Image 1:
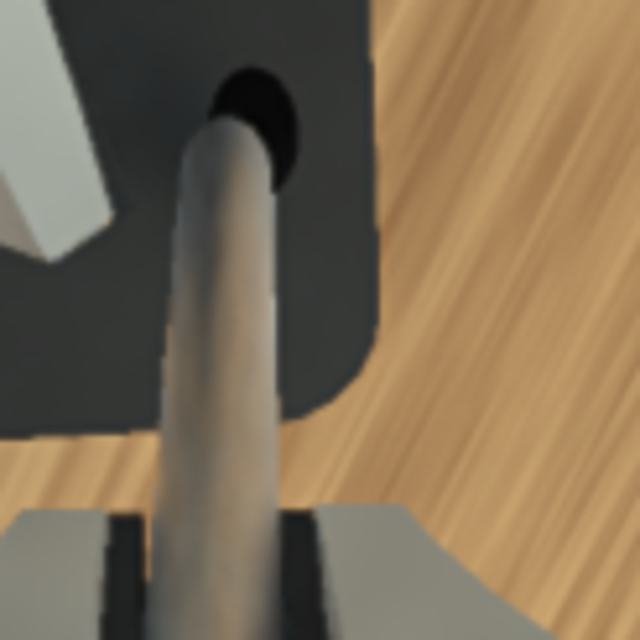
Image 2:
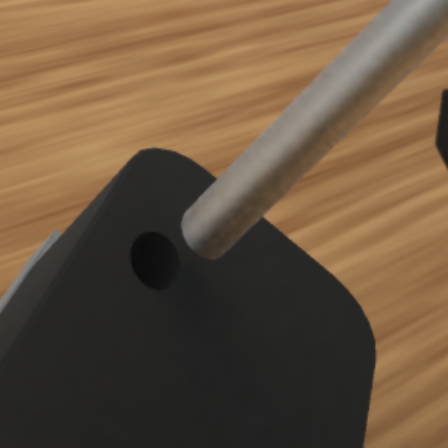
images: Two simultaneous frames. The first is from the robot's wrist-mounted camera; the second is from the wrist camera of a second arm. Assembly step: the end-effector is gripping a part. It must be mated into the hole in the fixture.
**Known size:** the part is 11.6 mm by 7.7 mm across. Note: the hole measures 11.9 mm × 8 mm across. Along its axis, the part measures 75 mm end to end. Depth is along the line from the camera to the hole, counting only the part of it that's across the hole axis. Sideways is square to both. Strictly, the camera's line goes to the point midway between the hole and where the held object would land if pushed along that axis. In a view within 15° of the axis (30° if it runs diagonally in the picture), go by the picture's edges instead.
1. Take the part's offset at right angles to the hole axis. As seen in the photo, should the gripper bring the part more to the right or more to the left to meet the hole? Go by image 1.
It should bring it more to the right.
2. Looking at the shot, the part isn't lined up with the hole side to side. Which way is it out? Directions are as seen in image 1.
Left
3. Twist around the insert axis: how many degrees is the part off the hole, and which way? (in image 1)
3°, clockwise
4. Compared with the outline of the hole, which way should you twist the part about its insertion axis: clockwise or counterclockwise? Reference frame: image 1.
Twist it counterclockwise.
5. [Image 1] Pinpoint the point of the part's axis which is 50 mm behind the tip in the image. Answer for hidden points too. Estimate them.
x=216, y=499
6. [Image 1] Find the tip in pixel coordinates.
x=225, y=184
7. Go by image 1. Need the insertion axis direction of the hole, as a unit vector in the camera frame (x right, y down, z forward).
[0.01, -0.47, 0.88]
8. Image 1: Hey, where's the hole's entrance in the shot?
x=253, y=133
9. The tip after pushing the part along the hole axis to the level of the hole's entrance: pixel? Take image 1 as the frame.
x=226, y=154
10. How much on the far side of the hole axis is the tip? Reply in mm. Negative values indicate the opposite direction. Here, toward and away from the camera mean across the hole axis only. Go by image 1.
1.9
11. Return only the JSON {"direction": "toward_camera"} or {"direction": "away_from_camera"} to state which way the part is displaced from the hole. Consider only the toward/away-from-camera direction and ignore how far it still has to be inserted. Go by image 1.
{"direction": "away_from_camera"}
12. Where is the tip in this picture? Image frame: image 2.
x=205, y=232
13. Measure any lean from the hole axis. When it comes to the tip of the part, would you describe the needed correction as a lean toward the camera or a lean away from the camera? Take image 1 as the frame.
Away
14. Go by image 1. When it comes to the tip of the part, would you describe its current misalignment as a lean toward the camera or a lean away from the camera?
Toward
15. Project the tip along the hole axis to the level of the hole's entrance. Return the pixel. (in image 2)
x=172, y=264
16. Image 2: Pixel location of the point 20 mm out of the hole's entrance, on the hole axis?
x=243, y=172
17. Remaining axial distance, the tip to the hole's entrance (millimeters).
7.8 mm
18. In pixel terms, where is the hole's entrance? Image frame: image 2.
x=155, y=259
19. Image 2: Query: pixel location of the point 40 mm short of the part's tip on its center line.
x=407, y=30
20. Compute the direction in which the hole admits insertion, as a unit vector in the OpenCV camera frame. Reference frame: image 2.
[-0.57, 0.66, 0.48]
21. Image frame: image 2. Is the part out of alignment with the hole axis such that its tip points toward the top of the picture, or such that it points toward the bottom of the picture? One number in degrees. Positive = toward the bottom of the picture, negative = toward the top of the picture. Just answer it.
0
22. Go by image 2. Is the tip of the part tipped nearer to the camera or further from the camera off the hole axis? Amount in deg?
nearer, 3 degrees
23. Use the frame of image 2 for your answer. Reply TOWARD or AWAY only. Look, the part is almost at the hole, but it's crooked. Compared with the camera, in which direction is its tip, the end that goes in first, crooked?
TOWARD
